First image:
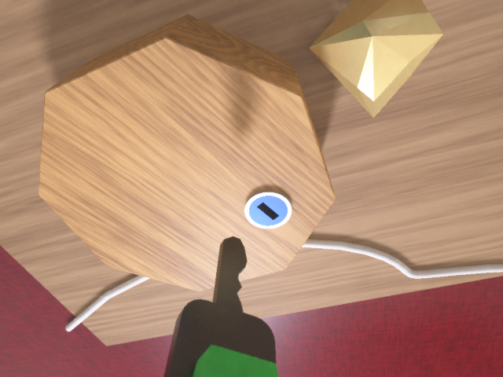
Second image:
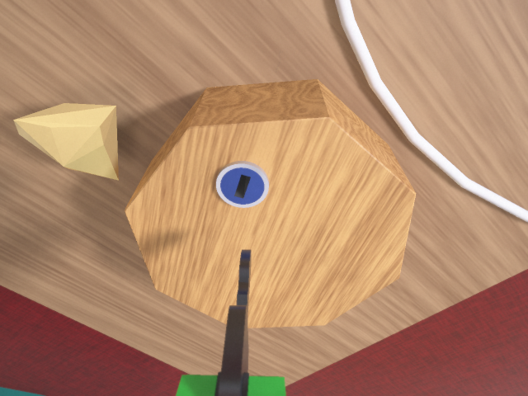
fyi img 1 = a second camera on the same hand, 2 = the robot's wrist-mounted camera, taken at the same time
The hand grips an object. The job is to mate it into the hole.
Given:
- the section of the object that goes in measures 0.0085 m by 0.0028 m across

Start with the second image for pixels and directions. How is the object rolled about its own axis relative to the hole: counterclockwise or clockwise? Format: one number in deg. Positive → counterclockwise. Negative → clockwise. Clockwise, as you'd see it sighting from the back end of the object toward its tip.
17
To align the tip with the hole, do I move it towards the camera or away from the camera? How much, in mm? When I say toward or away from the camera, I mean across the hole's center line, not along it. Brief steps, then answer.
The second image: tip at (246, 252), hole at (242, 186)
The first image: tip at (234, 240), hole at (268, 211)
Let g be the gap along the axis, d the offset away from the second image's camera, and s the offset to the right in the second image
s ≈ 3.4 mm
In the second image it looks 19.8 mm out along the axis: 0.56 g + 0.83 d - 0.02 s = 19.8
In the first image it looks 9.0 mm out along the axis: 0.63 g - 0.47 d + 0.62 s = 9.0
Solving: g = 19.2 mm, d = 11.0 mm
Final answer: 11.0 mm towards
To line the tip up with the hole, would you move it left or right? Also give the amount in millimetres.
3.4 mm left
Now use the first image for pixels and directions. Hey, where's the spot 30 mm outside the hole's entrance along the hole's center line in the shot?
(270, 274)
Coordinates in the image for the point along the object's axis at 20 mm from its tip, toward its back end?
(230, 291)
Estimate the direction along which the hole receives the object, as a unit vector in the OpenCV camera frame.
[0.01, -0.59, 0.81]
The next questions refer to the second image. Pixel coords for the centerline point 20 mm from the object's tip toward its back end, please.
(242, 306)
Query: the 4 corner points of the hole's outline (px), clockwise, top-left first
(241, 174), (251, 177), (243, 198), (234, 196)
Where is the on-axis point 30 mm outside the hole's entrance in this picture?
(234, 250)
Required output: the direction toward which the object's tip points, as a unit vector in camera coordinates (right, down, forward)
[0.01, -0.59, 0.81]
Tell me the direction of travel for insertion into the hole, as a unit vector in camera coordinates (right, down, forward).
[0.01, -0.59, 0.81]
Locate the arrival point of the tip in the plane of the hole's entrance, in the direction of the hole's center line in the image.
(249, 214)
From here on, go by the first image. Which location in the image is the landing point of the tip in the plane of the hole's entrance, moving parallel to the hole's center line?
(237, 203)
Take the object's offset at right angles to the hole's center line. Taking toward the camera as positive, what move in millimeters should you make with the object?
-3.2 mm
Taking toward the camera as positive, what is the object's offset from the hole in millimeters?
3.2 mm
